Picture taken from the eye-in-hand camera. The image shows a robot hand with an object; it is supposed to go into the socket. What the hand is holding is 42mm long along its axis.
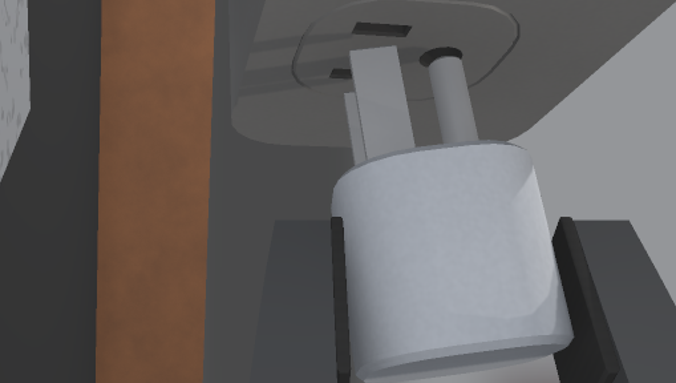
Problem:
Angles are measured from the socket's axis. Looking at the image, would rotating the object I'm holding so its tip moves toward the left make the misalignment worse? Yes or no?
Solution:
Yes

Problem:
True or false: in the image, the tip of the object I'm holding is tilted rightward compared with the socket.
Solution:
False

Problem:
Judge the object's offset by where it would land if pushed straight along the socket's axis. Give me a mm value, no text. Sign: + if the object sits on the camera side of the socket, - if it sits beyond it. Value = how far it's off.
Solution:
1

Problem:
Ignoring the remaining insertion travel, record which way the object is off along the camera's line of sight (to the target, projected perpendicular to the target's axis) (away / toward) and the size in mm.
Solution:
Toward, 1 mm

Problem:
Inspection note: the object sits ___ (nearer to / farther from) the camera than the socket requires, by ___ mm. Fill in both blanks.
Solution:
Nearer to, 1 mm

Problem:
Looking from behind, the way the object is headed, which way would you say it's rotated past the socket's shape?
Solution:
Counterclockwise.
